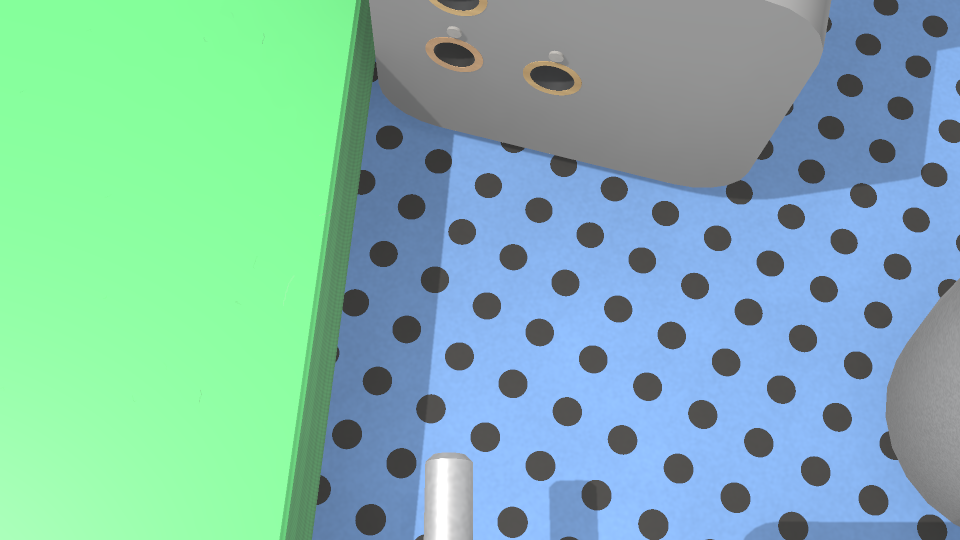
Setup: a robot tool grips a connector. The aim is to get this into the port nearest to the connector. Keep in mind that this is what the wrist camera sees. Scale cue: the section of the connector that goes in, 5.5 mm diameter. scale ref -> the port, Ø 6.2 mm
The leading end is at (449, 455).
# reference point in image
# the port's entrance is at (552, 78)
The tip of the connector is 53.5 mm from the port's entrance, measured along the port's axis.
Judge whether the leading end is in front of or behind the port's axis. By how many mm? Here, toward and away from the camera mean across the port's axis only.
In front, 3.4 mm
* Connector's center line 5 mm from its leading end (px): (448, 499)
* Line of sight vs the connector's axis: 80 degrees
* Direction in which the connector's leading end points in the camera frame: [0.00, -0.94, 0.34]
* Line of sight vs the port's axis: 59 degrees
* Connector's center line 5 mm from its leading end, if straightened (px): (437, 498)
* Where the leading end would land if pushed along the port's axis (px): (553, 64)
